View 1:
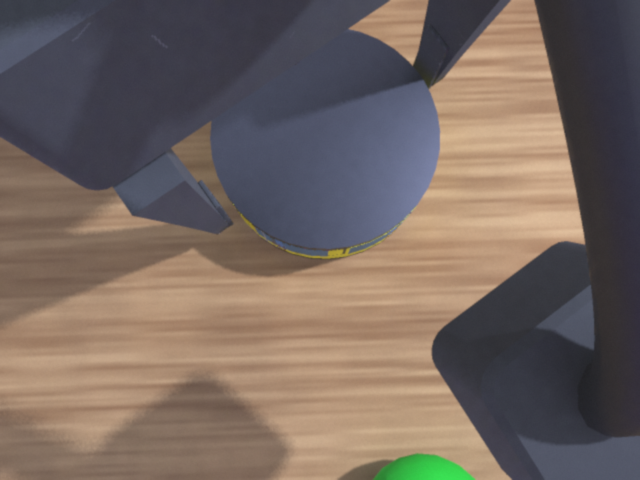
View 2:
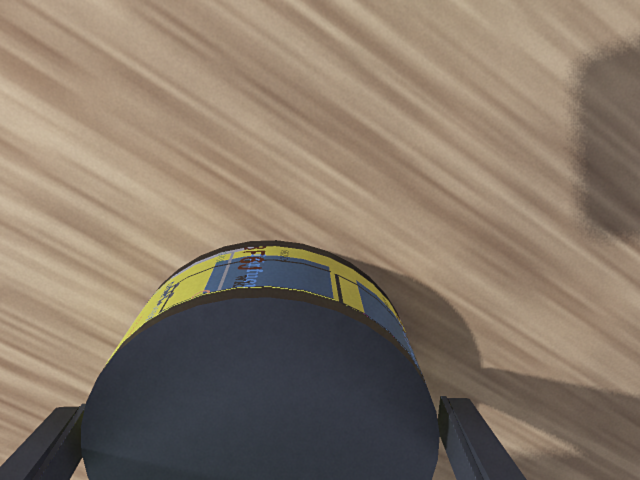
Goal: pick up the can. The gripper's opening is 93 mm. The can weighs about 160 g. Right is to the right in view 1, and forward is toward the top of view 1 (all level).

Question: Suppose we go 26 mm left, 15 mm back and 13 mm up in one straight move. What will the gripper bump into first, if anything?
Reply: The can
